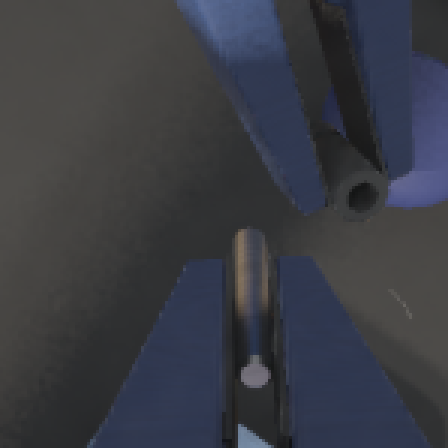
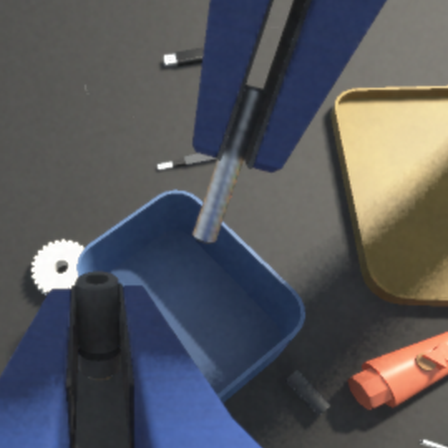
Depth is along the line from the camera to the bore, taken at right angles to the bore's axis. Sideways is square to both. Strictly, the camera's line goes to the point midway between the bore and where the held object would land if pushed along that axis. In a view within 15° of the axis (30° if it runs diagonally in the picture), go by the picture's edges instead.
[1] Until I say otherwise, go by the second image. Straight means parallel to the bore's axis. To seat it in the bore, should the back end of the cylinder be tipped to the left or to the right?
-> left
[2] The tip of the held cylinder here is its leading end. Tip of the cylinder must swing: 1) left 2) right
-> 2
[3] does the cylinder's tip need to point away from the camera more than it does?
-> no
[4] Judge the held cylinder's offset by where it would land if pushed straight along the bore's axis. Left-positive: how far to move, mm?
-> 22.2 mm
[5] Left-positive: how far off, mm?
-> -22.2 mm
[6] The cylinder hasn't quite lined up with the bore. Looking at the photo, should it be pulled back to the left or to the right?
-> It should be pulled back to the left.
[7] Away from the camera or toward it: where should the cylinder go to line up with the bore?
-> Away from it
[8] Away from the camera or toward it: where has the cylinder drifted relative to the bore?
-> Toward it
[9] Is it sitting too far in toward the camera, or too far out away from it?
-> Too far in toward the camera
